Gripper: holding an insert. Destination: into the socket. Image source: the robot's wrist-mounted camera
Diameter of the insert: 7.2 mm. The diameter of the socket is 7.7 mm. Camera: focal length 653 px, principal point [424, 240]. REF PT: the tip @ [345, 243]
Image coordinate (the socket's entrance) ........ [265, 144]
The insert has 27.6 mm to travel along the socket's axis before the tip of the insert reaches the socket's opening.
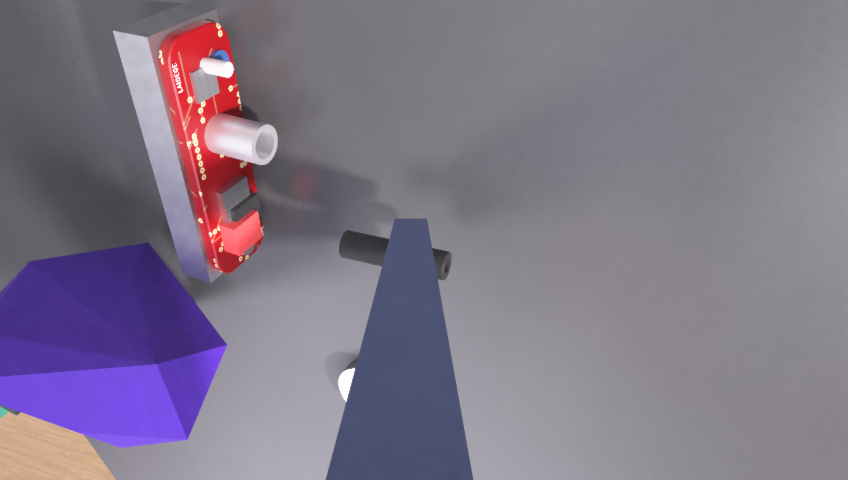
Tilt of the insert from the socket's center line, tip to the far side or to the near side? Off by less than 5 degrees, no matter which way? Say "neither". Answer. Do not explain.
neither

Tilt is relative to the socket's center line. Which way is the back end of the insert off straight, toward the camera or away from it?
Away from the camera, by 4°.

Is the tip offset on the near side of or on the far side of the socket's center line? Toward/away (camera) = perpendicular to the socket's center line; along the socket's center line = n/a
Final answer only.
far side

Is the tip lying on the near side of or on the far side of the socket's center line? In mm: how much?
far side, 5 mm

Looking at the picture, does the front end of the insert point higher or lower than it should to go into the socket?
lower

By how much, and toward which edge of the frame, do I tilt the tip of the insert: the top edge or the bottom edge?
4° toward the top edge

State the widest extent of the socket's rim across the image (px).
29 px

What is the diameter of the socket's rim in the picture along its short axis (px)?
18 px

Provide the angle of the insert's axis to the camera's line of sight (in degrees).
66 degrees

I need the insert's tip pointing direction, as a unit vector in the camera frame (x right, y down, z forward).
[-0.94, -0.20, 0.29]

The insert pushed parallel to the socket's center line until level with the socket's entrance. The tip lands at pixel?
[257, 217]

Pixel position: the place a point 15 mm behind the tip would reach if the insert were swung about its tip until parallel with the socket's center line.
[397, 259]

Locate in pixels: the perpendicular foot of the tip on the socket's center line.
[356, 167]
